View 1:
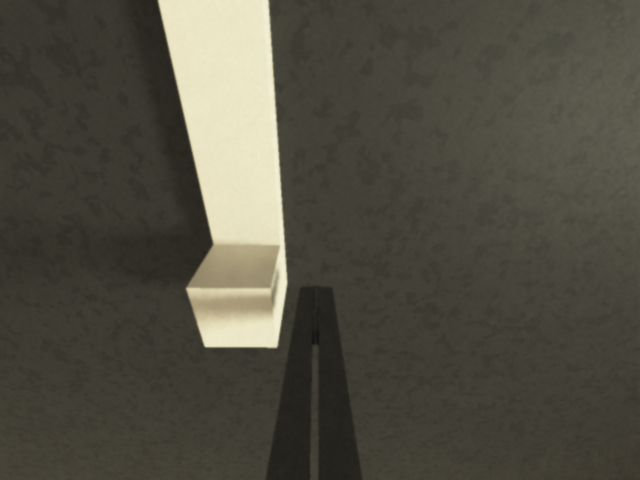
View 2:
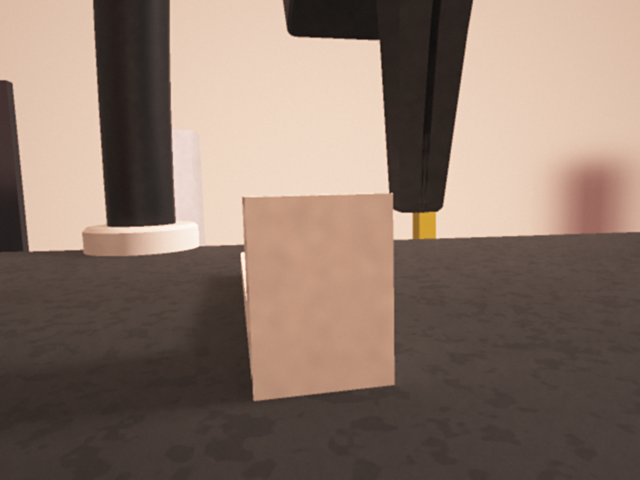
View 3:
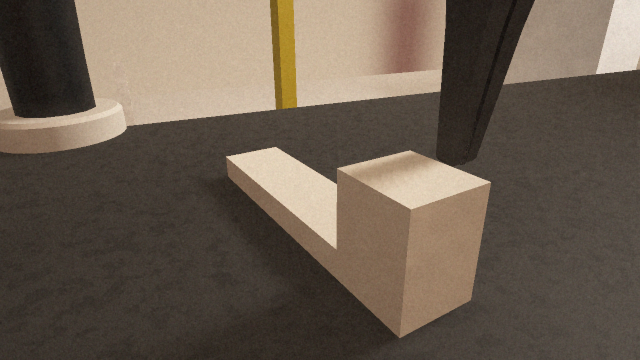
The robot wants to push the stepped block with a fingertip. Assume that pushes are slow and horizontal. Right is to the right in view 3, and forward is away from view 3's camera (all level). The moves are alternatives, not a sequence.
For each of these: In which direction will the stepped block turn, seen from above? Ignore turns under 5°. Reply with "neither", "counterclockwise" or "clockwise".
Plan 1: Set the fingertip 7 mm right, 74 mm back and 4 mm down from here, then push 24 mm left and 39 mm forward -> neither
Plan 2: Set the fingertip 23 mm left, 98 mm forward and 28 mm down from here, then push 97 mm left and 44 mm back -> counterclockwise
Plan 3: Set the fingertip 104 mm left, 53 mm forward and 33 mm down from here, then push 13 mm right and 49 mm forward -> clockwise
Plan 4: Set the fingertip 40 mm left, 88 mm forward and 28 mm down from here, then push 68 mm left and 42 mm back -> counterclockwise
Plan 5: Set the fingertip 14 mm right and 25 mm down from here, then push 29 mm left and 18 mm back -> clockwise
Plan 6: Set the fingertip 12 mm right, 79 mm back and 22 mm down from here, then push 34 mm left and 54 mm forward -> neither
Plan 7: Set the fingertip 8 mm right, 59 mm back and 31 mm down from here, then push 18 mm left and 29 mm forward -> neither
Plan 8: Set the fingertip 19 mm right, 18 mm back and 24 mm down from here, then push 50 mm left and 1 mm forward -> clockwise
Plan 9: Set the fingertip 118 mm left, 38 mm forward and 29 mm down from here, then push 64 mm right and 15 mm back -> clockwise
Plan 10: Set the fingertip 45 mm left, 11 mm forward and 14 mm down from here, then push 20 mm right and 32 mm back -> neither
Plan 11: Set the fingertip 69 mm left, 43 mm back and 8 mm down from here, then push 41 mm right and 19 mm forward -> counterclockwise
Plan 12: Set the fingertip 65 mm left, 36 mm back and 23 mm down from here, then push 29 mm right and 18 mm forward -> counterclockwise
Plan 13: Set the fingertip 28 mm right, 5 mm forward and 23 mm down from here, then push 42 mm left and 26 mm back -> clockwise
